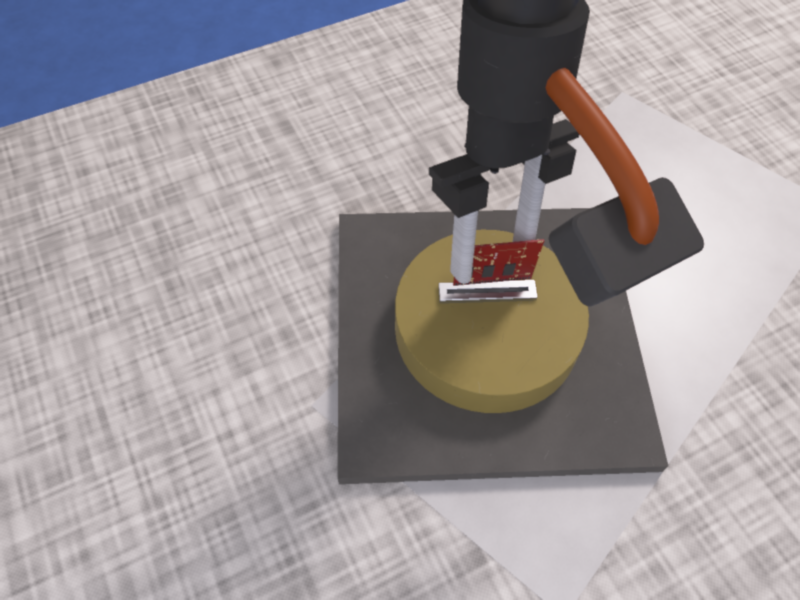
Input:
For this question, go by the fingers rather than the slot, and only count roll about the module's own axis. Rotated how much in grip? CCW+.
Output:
-22.4°

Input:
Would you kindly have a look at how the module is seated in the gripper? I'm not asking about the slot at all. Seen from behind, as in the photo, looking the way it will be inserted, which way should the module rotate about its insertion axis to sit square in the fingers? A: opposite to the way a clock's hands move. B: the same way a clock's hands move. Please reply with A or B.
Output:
A

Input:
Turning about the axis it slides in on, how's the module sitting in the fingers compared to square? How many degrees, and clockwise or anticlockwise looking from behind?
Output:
22.4 degrees clockwise

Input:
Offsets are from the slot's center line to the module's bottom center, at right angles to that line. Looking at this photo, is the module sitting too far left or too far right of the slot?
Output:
It's sitting too far right.

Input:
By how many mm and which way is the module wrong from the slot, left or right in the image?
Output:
2 mm right

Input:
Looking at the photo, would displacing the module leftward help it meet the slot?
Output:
Yes

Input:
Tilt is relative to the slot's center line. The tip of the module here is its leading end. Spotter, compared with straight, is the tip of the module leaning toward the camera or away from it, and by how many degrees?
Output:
Away from the camera, 2.3°

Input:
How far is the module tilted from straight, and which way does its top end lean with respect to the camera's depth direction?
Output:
2.3 degrees, top end toward the camera

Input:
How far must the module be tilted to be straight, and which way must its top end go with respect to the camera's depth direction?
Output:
2.3 degrees, top end away from the camera

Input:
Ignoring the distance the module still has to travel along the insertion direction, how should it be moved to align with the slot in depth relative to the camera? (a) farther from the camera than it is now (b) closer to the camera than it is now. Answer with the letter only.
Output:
b

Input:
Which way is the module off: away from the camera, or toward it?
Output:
away

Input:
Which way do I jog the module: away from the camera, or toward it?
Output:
toward

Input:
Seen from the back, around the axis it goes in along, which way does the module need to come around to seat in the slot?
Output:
Clockwise
